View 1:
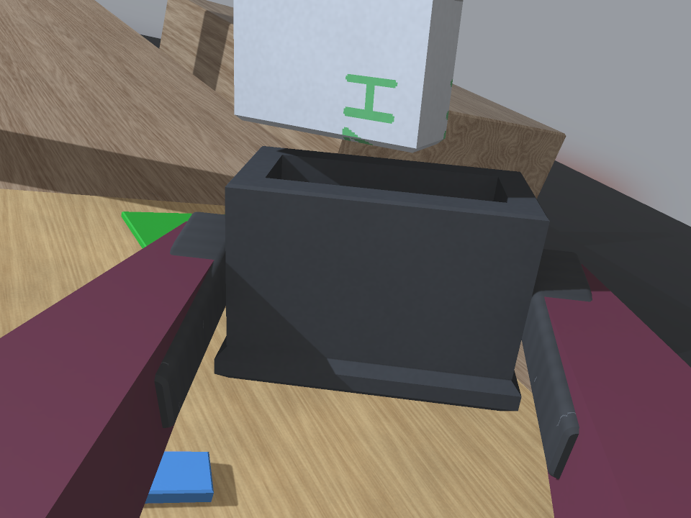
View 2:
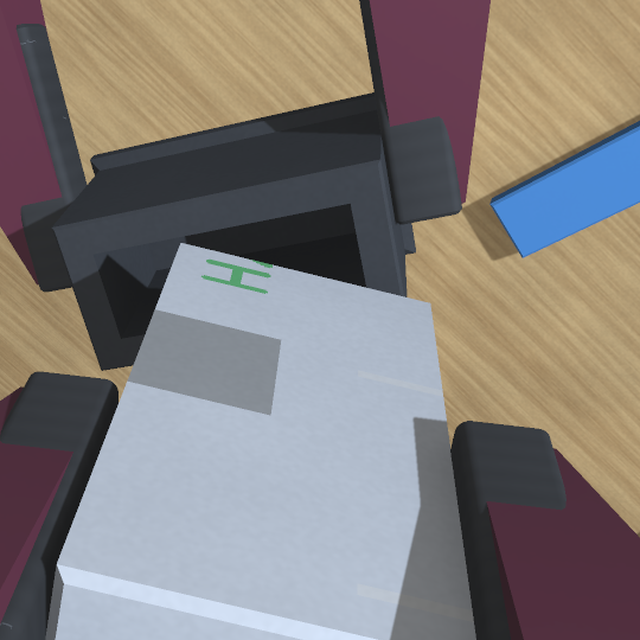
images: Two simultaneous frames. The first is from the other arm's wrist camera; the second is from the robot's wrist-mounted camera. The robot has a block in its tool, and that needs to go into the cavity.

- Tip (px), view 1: (335, 131)
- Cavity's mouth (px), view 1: (387, 177)
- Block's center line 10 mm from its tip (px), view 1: (339, 61)
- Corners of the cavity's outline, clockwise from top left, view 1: (282, 154), (498, 176), (510, 203), (265, 177)
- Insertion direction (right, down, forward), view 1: [-0.08, 0.90, 0.43]
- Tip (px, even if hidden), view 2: (296, 304)
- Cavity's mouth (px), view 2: (229, 274)
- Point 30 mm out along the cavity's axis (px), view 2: (190, 387)
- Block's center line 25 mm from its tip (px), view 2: (283, 412)
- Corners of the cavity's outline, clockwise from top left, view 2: (93, 254), (350, 203), (368, 295), (121, 338)
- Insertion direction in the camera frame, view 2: [0.14, -0.52, 0.85]
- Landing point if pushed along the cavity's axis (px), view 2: (299, 288)
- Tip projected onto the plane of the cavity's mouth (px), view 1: (333, 164)

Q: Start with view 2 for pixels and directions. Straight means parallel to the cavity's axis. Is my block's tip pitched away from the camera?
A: No.

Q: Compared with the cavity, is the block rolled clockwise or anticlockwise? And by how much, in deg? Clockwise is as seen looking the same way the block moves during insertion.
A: 26° clockwise

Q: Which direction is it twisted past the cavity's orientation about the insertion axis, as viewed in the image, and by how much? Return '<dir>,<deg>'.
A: clockwise,26

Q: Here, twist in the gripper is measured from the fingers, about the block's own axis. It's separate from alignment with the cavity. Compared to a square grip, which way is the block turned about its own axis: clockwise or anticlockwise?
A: Clockwise

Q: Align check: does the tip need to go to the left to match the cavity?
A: Yes

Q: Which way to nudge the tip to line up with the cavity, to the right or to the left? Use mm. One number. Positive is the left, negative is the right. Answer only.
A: 9.2

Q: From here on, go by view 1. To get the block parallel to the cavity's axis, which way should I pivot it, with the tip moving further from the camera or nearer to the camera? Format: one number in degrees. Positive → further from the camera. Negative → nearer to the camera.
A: 2

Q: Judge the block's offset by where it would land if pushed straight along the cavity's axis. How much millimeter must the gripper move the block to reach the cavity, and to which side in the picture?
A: 8.3 mm to the right

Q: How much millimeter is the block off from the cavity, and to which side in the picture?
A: 8.3 mm to the left

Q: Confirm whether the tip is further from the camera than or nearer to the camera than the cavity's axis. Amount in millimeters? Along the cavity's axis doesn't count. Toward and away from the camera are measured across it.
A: 4.0 mm further

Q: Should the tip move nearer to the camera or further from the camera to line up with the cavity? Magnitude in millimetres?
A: 4.0 mm nearer
